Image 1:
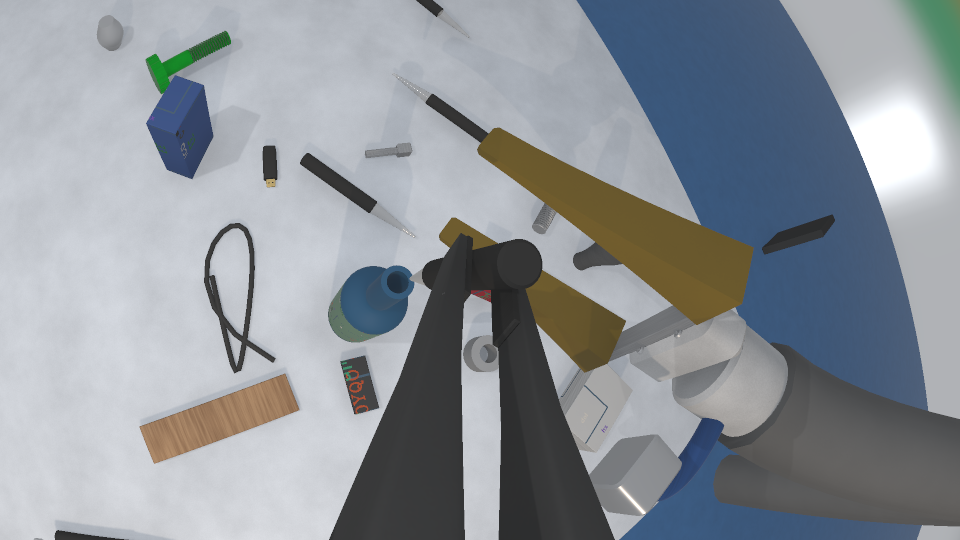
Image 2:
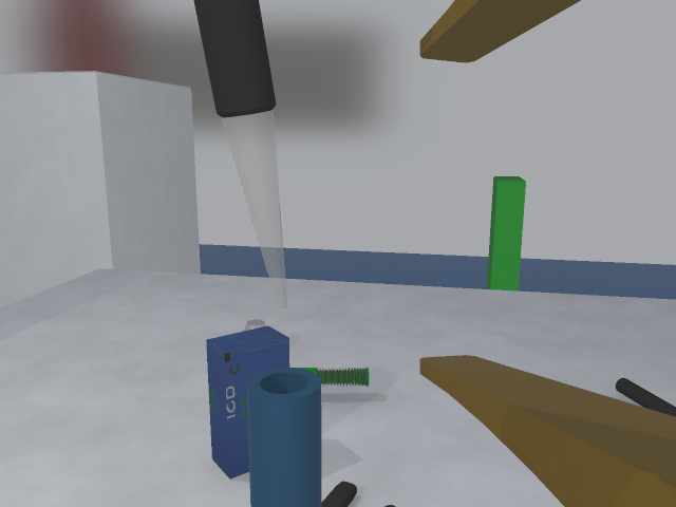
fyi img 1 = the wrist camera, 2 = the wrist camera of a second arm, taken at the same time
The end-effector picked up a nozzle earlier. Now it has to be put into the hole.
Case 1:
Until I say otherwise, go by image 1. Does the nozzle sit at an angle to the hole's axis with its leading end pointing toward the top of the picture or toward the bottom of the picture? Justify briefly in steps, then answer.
Leading end at (411, 278)
50 mm back along its center line: (439, 274)
If it were straight, that would be at (445, 254)
The difference has a component of 20.2 px toward the bottom of the picture
At about 2.41 px/mm, that's 20.2 / 2.41 = 8.4 mm
Its tail end leans asin(8.4 / 50) = 10° that way, so its leading end points toward the top of the picture
So: up

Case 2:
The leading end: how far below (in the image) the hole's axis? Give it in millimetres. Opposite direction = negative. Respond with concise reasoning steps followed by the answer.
Leading end at (411, 278), hole at (397, 282)
Gap along the axis ≈ 20.9 mm
Pushed straight in, it lands at (401, 286)
Its miss has a component of 3.6 px toward the bottom of the picture
Scale that way ≈ 1.8 px/mm
Offset = 3.6 / 1.8 = 2.0 mm
So: 2.0

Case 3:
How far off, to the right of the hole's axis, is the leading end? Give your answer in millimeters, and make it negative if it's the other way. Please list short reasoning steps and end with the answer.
Leading end at (411, 278), hole at (397, 282)
Gap along the axis ≈ 20.9 mm
Pushed straight in, it lands at (401, 286)
Its miss has a component of 3.7 px to the right
Scale that way ≈ 1.78 px/mm
Offset = 3.7 / 1.78 = 2.1 mm
So: 2.1
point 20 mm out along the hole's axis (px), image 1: (407, 274)
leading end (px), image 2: (282, 307)
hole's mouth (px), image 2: (284, 382)
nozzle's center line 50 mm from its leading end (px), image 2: (243, 93)
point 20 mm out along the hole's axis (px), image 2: (282, 307)
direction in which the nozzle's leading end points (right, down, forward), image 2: [0.14, 0.94, 0.31]
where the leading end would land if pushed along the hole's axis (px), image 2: (284, 387)

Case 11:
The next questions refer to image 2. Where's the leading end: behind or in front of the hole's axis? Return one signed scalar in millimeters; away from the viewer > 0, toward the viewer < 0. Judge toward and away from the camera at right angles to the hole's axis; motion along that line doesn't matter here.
-2.9

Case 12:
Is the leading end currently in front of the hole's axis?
yes
